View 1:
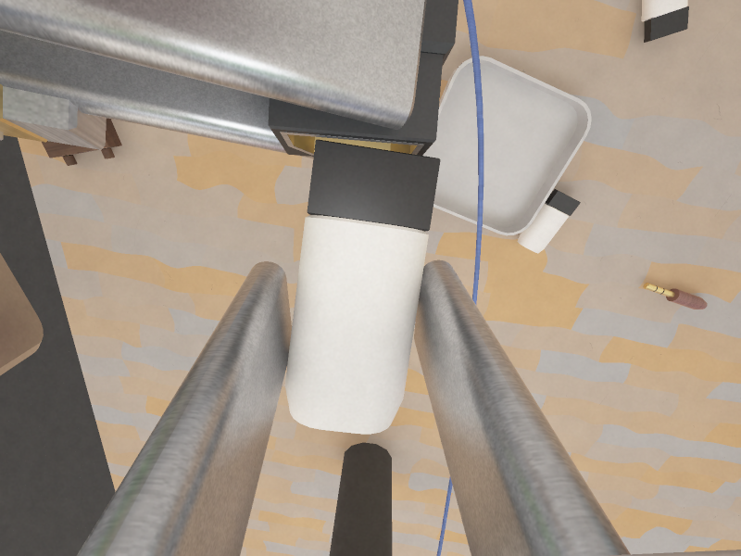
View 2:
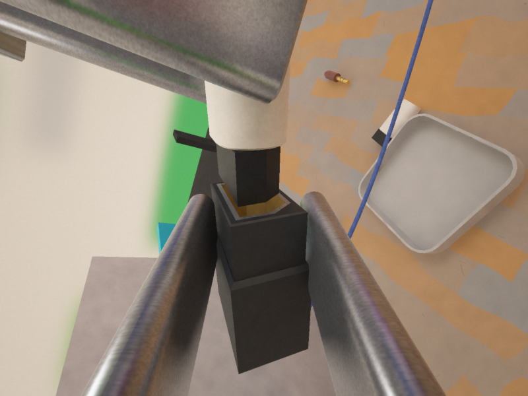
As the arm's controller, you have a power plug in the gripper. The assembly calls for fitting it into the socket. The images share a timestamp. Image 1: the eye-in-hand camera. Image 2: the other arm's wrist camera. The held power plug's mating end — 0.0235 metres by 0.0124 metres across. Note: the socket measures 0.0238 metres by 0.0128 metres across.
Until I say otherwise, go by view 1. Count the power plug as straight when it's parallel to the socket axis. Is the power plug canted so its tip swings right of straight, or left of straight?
Right

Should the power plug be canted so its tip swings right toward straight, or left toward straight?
Left

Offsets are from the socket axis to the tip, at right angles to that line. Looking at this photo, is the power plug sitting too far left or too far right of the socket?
It's sitting too far right.

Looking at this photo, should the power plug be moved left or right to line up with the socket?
It should be moved left.
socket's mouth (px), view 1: (352, 149)
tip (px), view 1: (376, 156)
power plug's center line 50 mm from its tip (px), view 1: (344, 391)
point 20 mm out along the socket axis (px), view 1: (346, 248)
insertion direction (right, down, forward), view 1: [0.06, -0.99, -0.10]
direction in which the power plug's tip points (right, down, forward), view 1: [0.14, -0.99, -0.09]
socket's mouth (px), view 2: (251, 195)
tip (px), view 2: (247, 185)
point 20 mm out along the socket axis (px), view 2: (248, 118)
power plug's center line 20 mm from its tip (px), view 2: (245, 113)
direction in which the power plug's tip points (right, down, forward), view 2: [0.00, 0.90, 0.44]
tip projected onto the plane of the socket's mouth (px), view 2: (248, 189)
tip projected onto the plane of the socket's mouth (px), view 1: (377, 151)

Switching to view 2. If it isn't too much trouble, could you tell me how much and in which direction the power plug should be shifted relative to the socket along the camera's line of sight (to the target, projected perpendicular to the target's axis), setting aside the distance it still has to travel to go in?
4.9 mm toward the camera

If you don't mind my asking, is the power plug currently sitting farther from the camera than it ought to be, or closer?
farther
